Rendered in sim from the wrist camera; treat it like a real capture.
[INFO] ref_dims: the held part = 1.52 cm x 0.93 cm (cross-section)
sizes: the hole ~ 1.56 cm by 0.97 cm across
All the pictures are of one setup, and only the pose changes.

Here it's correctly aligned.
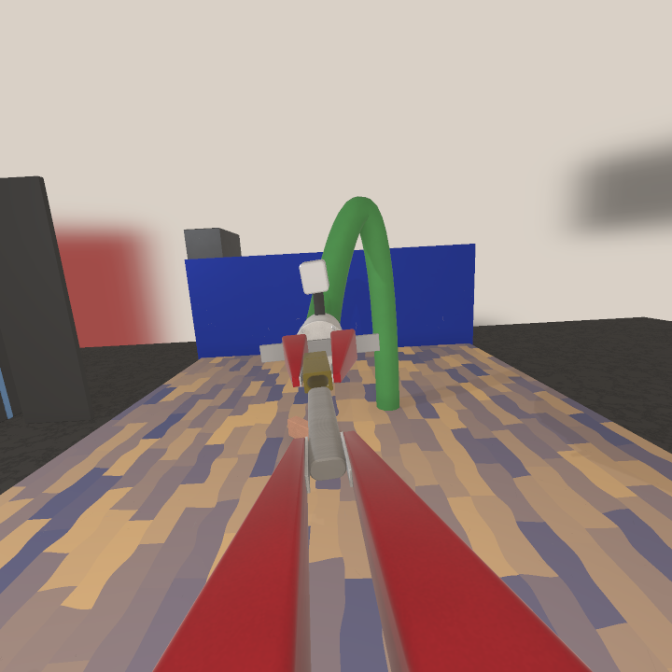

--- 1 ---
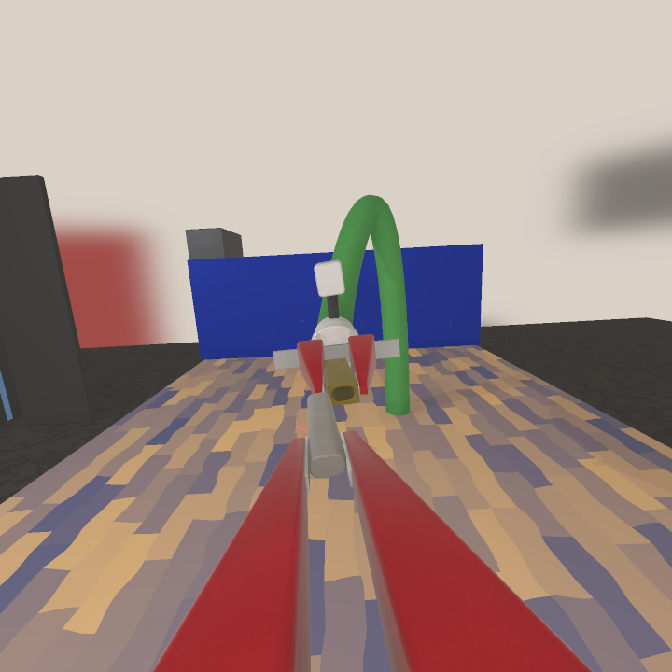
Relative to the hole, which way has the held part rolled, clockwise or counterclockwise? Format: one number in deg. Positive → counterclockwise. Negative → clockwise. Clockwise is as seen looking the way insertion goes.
0
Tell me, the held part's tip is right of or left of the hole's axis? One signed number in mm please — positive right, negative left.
-16.7
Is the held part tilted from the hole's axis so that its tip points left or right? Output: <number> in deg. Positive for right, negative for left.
-1
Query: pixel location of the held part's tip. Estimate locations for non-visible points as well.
(318, 399)
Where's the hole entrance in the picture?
(343, 394)

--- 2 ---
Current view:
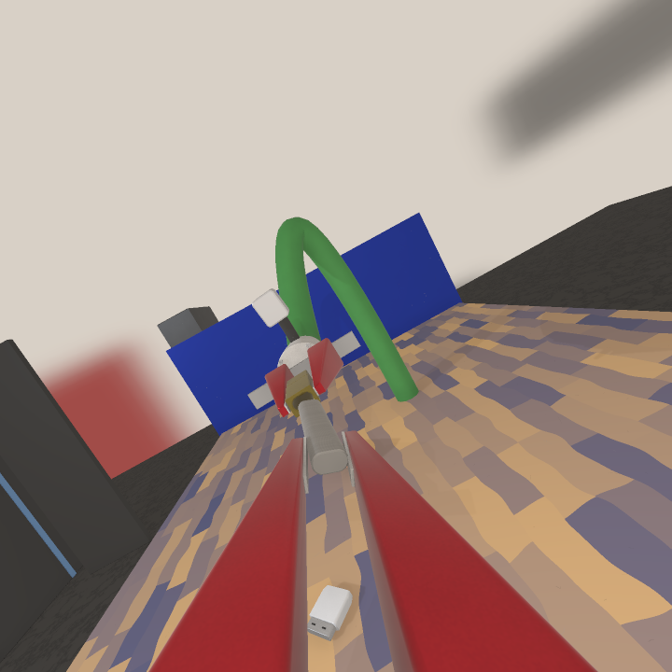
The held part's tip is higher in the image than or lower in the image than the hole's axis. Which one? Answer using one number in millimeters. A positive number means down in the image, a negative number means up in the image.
-0.6
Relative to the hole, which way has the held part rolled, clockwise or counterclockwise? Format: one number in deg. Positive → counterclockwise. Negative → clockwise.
-25
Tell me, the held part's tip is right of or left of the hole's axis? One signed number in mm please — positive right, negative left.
3.8
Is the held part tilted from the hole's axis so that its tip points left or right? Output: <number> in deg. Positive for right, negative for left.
-2
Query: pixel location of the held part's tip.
(309, 406)
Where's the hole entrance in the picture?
(303, 401)

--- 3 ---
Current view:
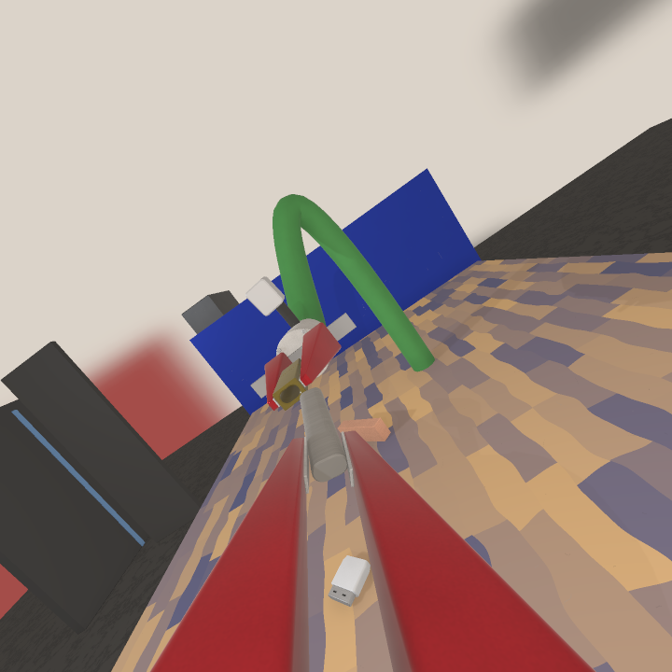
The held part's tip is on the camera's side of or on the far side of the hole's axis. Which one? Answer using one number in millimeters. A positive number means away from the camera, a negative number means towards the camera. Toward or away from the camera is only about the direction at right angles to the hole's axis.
-7.0
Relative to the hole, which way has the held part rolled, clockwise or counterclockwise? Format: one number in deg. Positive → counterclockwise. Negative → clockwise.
-16
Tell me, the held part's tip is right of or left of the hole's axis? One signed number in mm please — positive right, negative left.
14.2
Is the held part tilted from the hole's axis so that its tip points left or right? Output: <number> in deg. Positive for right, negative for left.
-6
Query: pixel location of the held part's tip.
(311, 395)
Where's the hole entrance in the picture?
(290, 394)

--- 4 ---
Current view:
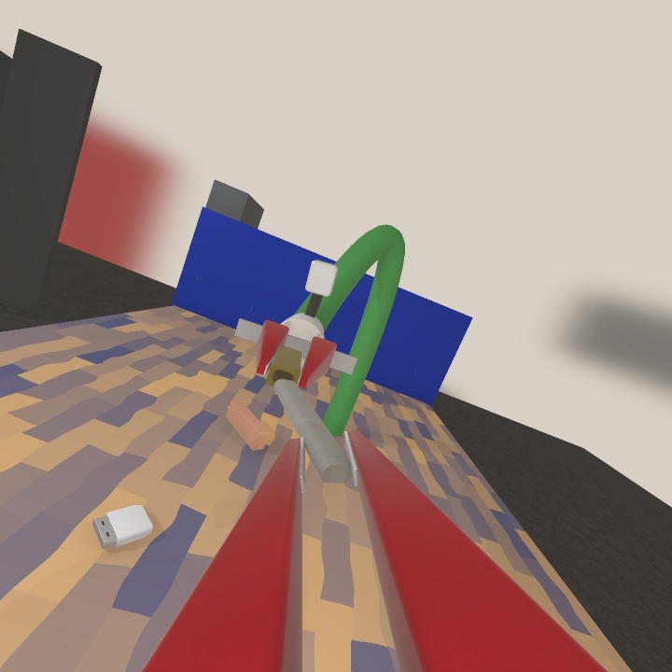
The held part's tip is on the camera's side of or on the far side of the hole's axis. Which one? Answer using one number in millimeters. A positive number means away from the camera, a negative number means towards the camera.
-1.0
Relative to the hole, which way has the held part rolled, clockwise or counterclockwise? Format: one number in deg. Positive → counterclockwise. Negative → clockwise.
0
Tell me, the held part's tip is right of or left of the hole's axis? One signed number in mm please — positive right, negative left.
2.5
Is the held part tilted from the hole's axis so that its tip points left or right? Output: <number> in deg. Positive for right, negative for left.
-18
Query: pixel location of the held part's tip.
(285, 386)
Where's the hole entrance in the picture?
(282, 378)

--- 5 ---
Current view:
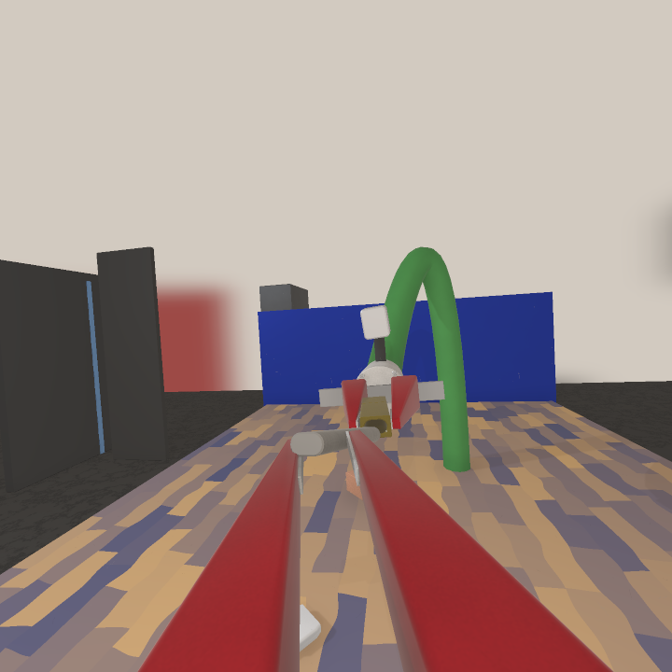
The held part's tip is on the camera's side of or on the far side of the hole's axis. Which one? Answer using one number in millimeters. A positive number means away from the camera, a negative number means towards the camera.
0.1
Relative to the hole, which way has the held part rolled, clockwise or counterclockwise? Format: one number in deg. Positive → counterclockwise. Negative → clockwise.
0
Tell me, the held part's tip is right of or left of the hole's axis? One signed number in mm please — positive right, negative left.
-4.5
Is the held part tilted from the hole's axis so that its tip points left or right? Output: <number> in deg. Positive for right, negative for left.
16
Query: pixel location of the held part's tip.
(369, 434)
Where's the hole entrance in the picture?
(375, 427)

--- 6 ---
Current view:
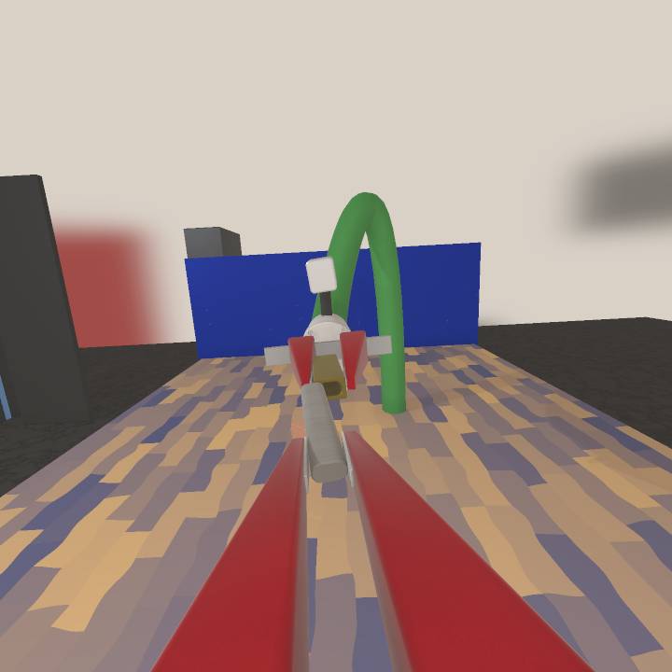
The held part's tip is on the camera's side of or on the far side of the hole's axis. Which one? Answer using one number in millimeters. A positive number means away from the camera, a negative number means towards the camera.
-2.8
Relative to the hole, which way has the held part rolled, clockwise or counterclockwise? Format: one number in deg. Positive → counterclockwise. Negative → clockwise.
0
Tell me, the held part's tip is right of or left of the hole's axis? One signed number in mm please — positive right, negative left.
-11.9
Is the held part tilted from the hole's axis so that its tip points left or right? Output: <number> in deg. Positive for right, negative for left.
-3
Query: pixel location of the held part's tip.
(312, 389)
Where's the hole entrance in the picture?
(330, 389)

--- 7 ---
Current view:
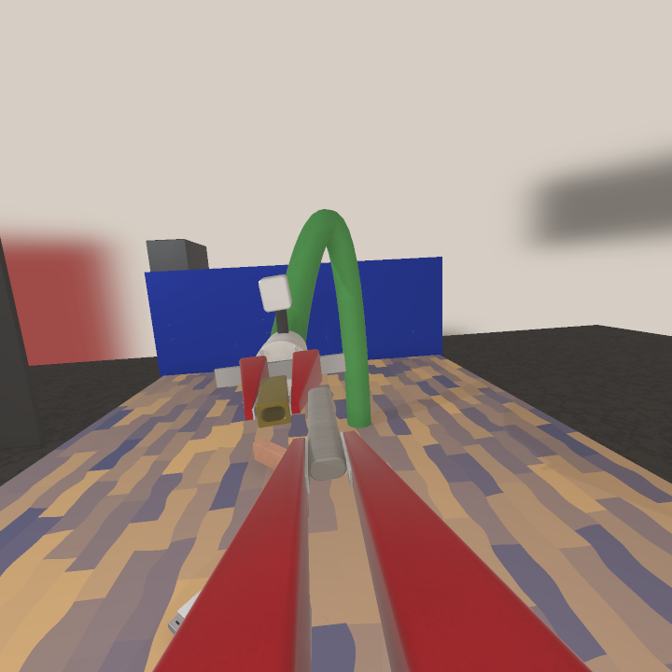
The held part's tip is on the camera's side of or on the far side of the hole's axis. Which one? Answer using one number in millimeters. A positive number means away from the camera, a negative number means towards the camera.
-8.5
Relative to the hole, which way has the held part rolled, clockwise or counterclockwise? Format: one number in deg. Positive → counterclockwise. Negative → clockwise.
0
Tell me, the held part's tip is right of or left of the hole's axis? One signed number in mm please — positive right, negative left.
31.2
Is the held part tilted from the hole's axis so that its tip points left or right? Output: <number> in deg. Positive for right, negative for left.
5
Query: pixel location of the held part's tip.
(319, 393)
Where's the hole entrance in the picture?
(273, 414)
